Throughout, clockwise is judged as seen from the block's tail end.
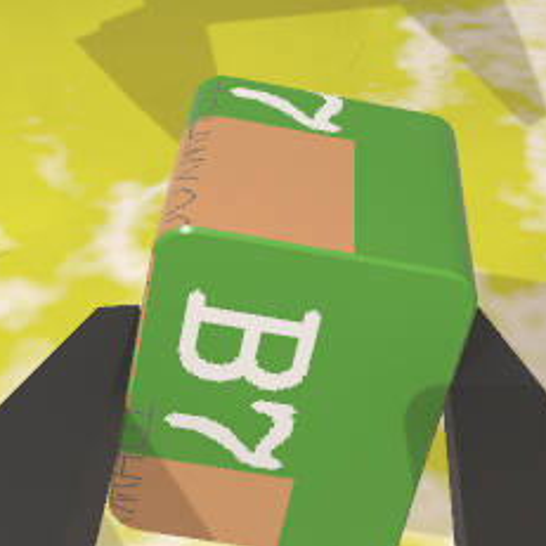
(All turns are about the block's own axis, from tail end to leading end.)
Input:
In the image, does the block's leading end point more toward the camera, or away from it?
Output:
Away

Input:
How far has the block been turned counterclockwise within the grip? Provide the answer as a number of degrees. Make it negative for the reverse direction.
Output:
-12

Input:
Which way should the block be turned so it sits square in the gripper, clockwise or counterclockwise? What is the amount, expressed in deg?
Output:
12° counterclockwise
